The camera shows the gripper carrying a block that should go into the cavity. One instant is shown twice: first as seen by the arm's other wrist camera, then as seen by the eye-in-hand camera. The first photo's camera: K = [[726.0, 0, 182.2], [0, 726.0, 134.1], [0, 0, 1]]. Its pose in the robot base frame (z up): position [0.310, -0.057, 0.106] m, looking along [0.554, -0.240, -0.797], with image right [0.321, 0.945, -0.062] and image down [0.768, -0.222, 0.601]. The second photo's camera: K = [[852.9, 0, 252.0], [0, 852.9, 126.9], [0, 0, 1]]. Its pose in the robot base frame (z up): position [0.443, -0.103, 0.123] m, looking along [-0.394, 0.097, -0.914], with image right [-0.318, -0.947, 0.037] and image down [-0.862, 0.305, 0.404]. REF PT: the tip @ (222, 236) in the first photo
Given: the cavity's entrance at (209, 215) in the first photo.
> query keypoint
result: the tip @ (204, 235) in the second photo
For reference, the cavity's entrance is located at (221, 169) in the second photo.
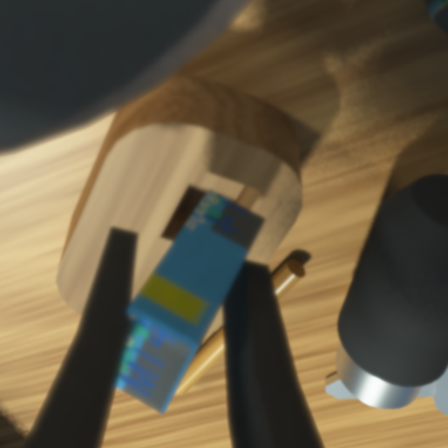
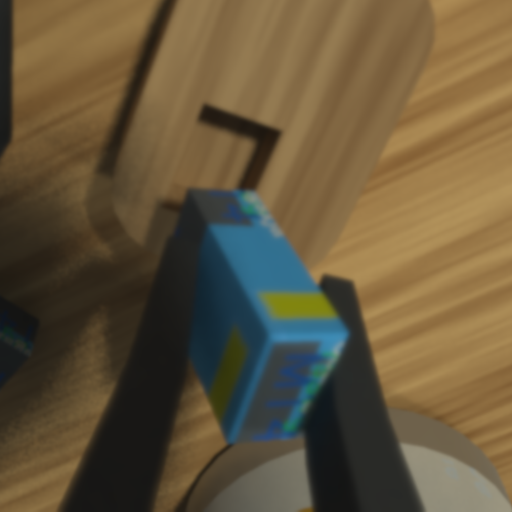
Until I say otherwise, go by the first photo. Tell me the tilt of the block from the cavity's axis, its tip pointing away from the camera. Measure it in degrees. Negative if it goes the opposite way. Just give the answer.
7
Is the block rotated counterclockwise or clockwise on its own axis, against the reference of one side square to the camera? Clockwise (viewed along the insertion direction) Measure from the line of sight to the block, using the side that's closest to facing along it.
counterclockwise
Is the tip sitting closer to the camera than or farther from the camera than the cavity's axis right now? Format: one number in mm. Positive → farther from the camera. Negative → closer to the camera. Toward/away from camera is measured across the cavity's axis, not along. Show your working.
The first photo: tip at (222, 236), cavity at (209, 215)
The second photo: tip at (204, 235), cavity at (221, 169)
Let g be the gap along the axis, d the offset away from the first photo's camera, and s the offset to the right in the first photo
s ≈ 2.3 mm
In the first photo it looks 3.2 mm out along the axis: 0.69 g + 0.73 d - 0.01 s = 3.2
In the second photo it looks 8.7 mm out along the axis: 0.45 g - 0.89 d + 0.01 s = 8.7
Solving: g = 9.8 mm, d = -4.8 mm
So: -4.8
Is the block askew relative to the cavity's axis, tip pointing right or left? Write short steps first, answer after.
Tip at (222, 236)
20 mm back along its center line: (172, 320)
If it were straight, that would be at (219, 341)
The difference has a component of 48.2 px left
At about 7.39 px/mm, that's 48.2 / 7.39 = 6.5 mm
Its tail end leans asin(6.5 / 20) = 19° that way, so its tip points right
So: right
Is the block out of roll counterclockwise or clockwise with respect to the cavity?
counterclockwise
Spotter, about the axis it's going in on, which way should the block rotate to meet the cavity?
Clockwise
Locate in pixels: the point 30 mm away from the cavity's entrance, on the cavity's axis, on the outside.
(202, 363)
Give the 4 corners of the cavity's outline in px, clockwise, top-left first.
(197, 168), (262, 191), (220, 257), (159, 237)
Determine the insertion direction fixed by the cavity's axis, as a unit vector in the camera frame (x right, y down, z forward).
[0.06, -0.60, 0.80]
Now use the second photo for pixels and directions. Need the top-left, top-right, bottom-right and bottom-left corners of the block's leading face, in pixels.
(189, 188), (248, 192), (218, 278), (161, 277)
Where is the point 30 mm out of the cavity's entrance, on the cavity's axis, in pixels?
(221, 293)
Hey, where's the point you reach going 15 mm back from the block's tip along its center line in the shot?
(244, 309)
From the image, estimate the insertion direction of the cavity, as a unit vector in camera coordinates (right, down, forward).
[-0.04, -0.40, 0.91]
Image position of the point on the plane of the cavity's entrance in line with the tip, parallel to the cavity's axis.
(205, 199)
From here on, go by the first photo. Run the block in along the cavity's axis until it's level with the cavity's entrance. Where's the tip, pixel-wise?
(223, 194)
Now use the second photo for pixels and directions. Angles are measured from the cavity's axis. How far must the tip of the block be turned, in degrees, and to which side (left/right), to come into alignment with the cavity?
19 degrees, right
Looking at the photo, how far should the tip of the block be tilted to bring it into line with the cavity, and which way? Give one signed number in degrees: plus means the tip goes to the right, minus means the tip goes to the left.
19°
